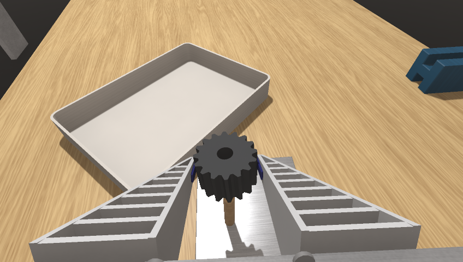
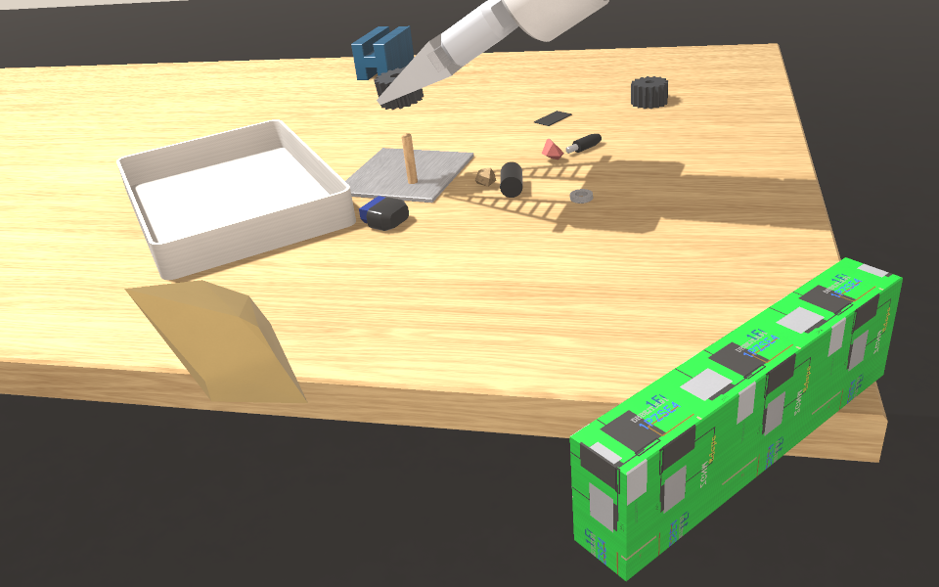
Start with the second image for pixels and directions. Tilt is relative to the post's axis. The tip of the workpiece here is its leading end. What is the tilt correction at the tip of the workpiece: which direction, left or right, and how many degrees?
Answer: Left, 6.2°
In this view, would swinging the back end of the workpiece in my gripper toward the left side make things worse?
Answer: Yes
